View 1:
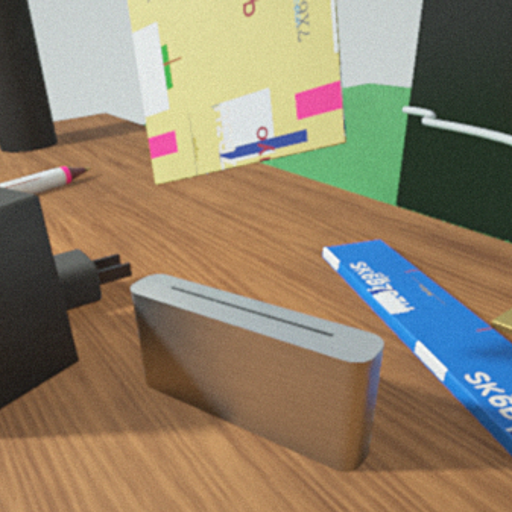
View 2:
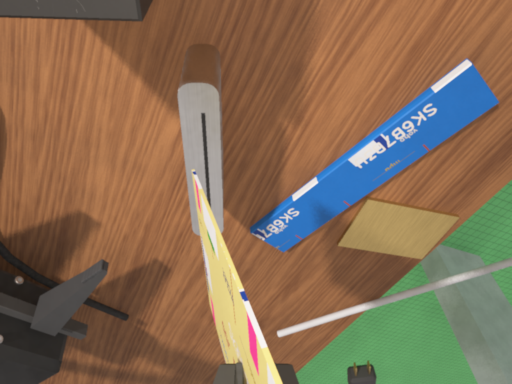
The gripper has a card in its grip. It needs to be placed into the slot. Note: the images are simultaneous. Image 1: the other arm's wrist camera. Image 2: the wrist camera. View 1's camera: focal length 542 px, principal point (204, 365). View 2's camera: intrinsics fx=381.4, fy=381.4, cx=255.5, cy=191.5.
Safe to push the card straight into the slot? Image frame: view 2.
No. Swing the card's rear end 11.4° left and 17.1° farther from the camera, pivoting on its tip. Turn it 2.1° clockwise, as seen from its rear end. Then push it straight in.
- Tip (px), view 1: (238, 166)
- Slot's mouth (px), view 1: (243, 309)
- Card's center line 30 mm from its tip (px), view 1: (222, 27)
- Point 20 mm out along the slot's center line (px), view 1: (241, 240)
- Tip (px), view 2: (202, 242)
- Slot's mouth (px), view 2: (206, 171)
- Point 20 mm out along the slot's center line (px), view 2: (204, 204)
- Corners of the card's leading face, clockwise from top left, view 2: (191, 173), (194, 173), (211, 300), (209, 301)
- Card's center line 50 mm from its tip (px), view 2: (240, 361)
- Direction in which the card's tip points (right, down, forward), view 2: [-0.29, -0.42, 0.86]
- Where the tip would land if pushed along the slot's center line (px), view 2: (206, 171)
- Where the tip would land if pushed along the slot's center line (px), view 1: (243, 308)
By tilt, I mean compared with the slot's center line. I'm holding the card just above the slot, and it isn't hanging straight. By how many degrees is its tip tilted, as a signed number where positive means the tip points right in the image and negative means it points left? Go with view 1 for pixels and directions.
5.0°
